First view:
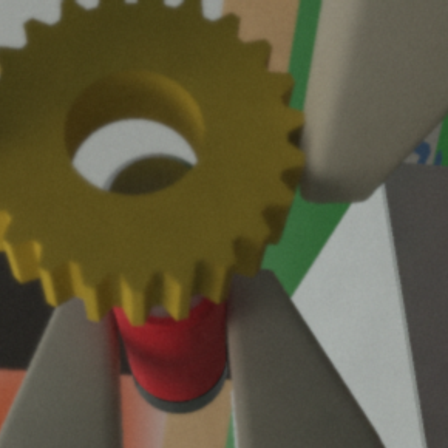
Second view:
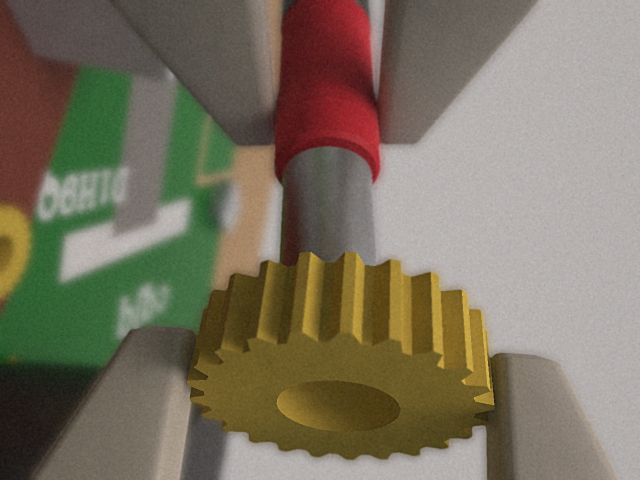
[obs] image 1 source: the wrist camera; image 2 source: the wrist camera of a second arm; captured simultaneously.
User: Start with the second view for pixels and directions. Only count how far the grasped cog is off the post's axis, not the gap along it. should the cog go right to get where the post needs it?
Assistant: no
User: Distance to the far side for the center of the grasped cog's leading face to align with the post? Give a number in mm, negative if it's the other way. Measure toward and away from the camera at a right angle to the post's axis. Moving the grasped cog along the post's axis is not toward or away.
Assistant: -0.2
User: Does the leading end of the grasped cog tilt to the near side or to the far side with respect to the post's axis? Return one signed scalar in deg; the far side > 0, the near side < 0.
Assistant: +1.1
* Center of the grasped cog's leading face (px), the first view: (135,176)
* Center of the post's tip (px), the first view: (154,198)
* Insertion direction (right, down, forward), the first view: [0.10, 0.30, 0.95]
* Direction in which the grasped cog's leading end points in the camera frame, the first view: [0.02, 0.29, 0.96]
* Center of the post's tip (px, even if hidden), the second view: (328,299)
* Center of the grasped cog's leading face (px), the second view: (342,335)
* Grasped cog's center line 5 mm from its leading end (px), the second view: (339,380)
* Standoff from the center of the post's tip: 4.3 mm
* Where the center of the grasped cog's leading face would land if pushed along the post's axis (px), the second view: (341,300)
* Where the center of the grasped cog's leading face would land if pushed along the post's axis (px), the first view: (138,198)
